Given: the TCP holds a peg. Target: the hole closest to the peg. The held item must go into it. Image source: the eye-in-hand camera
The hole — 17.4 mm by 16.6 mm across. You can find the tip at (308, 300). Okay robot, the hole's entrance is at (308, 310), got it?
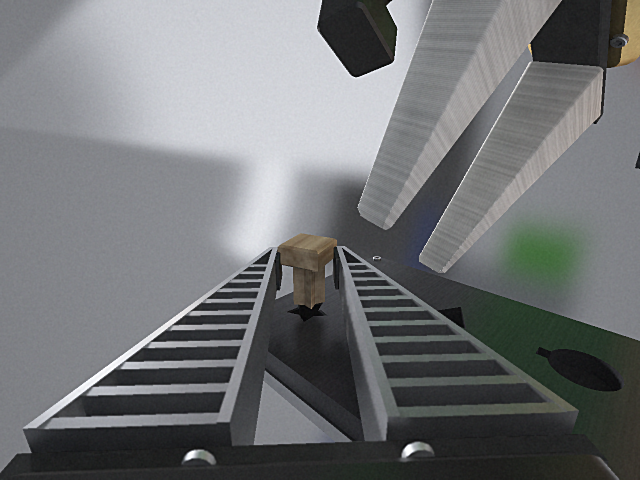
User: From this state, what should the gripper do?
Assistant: Roll the peg 18.5 deg clockwise, as seen from its back end. Then slide it straight in.
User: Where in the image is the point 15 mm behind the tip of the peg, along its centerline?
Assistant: (308, 271)
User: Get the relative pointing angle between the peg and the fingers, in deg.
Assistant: 90.0
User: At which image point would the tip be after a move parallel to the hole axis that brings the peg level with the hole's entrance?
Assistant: (308, 310)
